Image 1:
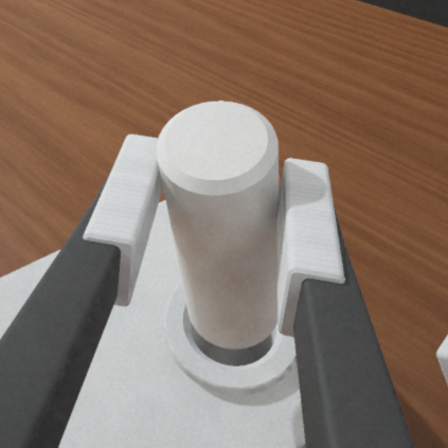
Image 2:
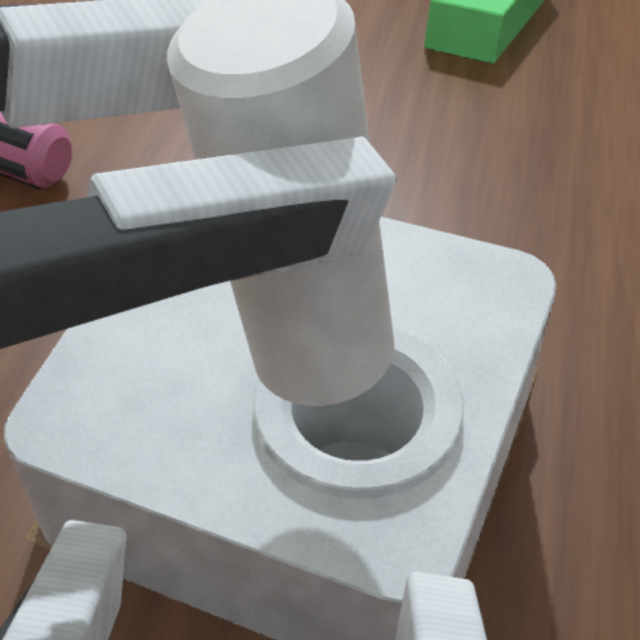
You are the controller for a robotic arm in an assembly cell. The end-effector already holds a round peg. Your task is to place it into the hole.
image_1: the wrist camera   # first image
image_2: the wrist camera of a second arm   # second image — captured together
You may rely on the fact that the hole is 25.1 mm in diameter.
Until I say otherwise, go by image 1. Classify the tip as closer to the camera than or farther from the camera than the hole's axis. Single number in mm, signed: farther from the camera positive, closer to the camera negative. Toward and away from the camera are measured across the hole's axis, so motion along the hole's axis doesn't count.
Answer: -7
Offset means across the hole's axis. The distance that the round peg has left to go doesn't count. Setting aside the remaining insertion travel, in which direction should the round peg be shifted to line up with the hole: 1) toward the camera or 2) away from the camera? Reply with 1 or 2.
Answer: 2
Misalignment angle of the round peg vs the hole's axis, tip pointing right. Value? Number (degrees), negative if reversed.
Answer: 5
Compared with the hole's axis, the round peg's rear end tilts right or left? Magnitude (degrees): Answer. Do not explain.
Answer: Left, 5°
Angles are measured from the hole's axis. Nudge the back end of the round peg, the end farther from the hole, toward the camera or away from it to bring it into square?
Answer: Away from it
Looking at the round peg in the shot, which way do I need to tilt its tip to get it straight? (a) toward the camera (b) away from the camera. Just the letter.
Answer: a
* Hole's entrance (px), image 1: (233, 320)
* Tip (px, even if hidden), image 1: (234, 306)
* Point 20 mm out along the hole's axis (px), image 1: (236, 278)
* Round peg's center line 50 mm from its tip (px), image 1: (221, 191)
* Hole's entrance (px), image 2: (357, 399)
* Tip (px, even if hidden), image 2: (324, 356)
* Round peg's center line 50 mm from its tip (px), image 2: (278, 131)
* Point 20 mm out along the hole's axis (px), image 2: (360, 333)
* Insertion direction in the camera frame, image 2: [0.11, 0.60, 0.79]
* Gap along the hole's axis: 18 mm
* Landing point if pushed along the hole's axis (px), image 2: (323, 415)
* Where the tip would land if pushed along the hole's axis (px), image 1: (231, 344)
